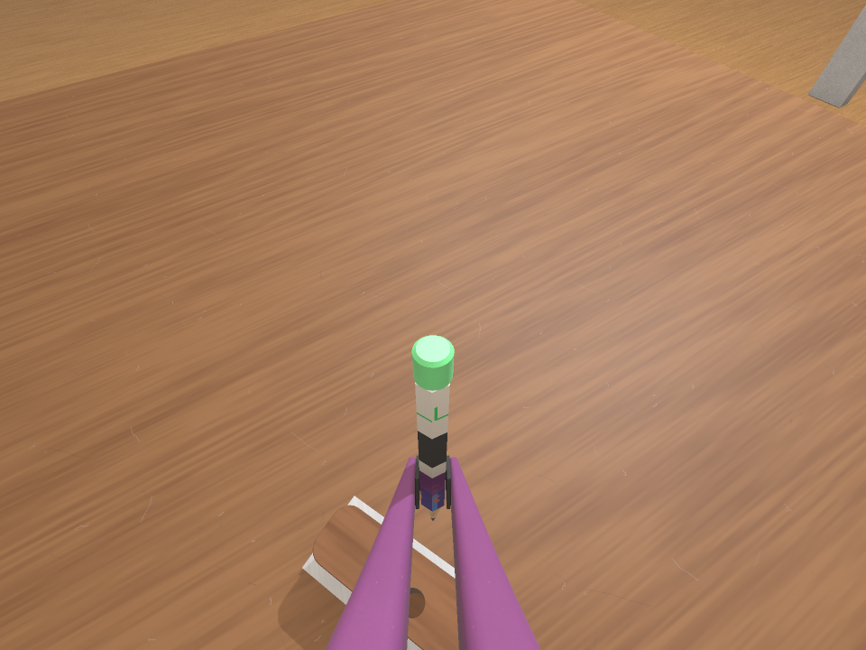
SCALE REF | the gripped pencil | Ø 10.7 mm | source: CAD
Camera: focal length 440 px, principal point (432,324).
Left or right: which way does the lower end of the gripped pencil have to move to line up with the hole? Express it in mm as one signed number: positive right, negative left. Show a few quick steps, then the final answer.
Leading end at (433,519), hole at (412,602)
Gap along the axis ≈ 17.2 mm
Pushed straight in, it lands at (434,528)
Its miss has a component of 21.0 px right
Scale that way ≈ 2.2 px/mm
Offset = 21.0 / 2.2 = 9.5 mm
So: -9.5
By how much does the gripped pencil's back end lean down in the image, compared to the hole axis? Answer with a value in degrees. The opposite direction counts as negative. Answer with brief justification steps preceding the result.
Leading end at (433,519)
50 mm back along its center line: (433,468)
If it were straight, that would be at (428,486)
The difference has a component of 18.1 px up in the image
At about 2.85 px/mm, that's 18.1 / 2.85 = 6.4 mm
Its back end leans asin(6.4 / 50) = 7° that way, so its leading end points down in the image
So: -7
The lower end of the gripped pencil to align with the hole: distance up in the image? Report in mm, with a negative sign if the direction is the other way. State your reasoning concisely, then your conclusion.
Leading end at (433,519), hole at (412,602)
Gap along the axis ≈ 17.2 mm
Pushed straight in, it lands at (434,528)
Its miss has a component of 74.4 px up in the image
Scale that way ≈ 2.49 px/mm
Offset = 74.4 / 2.49 = 29.9 mm
So: -29.9
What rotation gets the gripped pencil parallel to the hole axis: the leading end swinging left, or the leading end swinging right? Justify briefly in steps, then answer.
Leading end at (433,519)
50 mm back along its center line: (433,468)
If it were straight, that would be at (428,486)
The difference has a component of 4.4 px right
At about 2.82 px/mm, that's 4.4 / 2.82 = 1.6 mm
Its back end leans asin(1.6 / 50) = 2° that way, so its leading end points left
So: right
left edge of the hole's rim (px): (399,602)
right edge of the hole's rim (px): (425,602)
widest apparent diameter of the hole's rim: 30 px
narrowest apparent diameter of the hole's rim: 26 px
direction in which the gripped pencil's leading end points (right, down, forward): [0.00, 0.69, 0.72]
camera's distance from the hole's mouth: 22.6 cm
